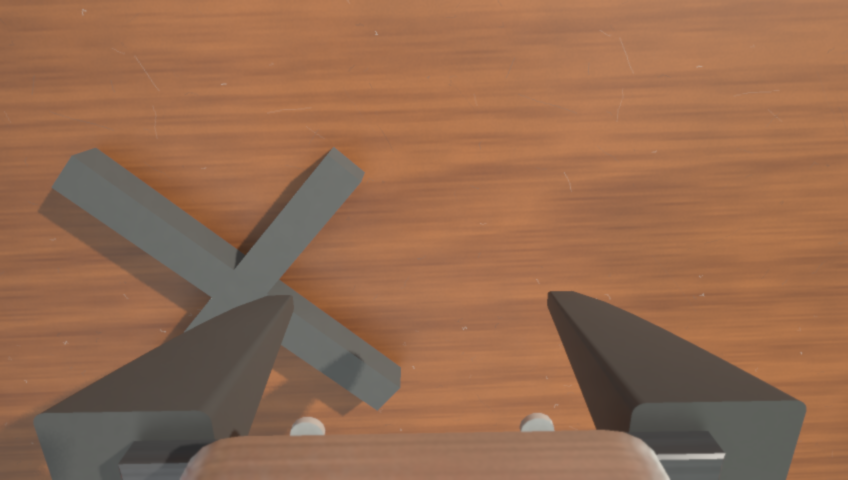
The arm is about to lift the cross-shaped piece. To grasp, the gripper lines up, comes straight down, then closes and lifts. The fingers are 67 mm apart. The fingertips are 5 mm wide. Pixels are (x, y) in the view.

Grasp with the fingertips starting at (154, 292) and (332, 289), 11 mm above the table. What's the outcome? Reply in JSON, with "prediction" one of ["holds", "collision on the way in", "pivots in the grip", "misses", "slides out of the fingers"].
{"prediction": "holds"}
